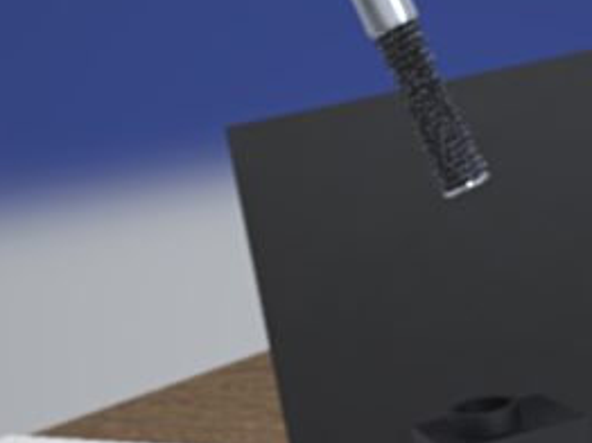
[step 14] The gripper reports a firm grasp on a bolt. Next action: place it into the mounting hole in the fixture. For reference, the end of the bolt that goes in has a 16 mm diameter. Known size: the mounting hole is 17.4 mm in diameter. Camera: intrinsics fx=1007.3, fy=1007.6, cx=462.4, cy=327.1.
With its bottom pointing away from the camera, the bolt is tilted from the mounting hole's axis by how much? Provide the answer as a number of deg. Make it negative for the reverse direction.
2.2

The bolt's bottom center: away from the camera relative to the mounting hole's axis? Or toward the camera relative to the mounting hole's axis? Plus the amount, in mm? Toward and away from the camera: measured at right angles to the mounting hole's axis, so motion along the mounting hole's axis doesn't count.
Hard to tell from this view: somewhere between 10 mm toward and 2 mm away. A closer look or another angle would help.
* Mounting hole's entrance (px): (483,405)
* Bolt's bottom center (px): (467,186)
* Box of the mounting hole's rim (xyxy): [456, 397, 510, 413]
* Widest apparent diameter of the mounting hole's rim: 55 px
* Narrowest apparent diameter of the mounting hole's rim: 14 px
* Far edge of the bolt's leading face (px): (466,184)
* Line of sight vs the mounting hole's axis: 75.2°
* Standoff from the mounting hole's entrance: 68 mm
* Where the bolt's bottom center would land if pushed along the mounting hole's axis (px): (501,401)
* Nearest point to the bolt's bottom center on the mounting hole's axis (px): (448,189)
